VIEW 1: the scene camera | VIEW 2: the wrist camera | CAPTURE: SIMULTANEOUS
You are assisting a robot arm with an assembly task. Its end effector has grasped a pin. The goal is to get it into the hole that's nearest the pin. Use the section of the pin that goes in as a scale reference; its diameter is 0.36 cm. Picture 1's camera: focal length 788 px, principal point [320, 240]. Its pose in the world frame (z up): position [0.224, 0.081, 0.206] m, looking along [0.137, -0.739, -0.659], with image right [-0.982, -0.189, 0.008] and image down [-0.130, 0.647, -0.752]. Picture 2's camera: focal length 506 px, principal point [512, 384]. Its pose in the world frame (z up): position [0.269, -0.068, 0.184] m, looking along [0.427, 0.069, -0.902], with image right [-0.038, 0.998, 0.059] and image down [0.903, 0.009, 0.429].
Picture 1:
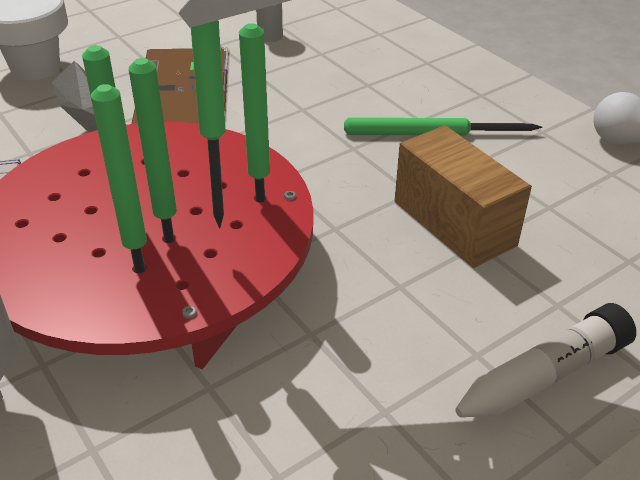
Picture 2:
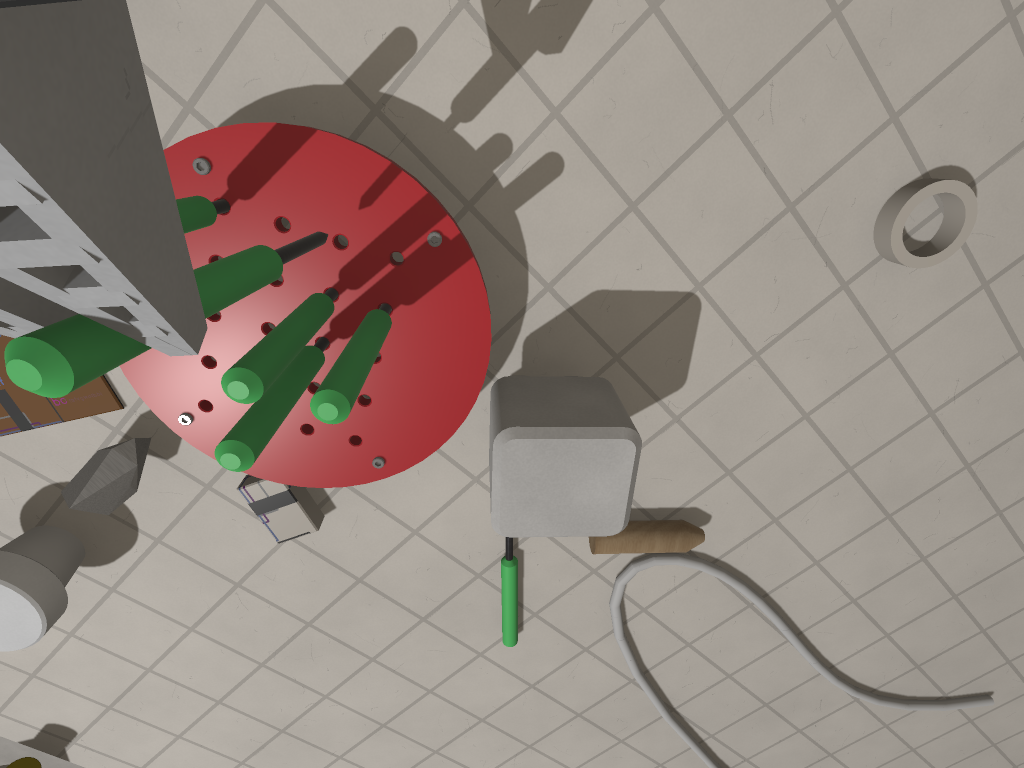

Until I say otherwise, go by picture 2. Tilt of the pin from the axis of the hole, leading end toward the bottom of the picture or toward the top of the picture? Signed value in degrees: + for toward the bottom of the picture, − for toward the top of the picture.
-1
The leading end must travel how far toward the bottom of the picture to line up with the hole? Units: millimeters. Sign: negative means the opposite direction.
4.1
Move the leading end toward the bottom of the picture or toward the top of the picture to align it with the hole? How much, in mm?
down, 4.1 mm
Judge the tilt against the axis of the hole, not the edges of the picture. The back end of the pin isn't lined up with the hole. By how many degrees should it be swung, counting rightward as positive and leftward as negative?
+6°
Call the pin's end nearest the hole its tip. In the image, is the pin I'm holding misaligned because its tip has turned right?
Yes
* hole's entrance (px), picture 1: [210, 253]
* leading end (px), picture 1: [219, 227]
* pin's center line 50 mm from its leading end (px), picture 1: [209, 88]
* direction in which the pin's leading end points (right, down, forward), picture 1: [-0.01, 0.82, 0.57]
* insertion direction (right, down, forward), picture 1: [-0.01, 0.75, 0.66]
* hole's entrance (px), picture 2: [340, 242]
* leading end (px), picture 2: [327, 234]
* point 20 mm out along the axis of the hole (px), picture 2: [322, 255]
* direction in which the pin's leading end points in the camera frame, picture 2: [0.05, -0.44, 0.90]
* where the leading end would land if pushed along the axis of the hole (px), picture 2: [338, 228]
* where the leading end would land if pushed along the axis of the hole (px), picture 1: [222, 254]
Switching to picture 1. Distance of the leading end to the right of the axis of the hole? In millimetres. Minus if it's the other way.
3.9
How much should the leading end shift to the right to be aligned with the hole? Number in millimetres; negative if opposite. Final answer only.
-3.9
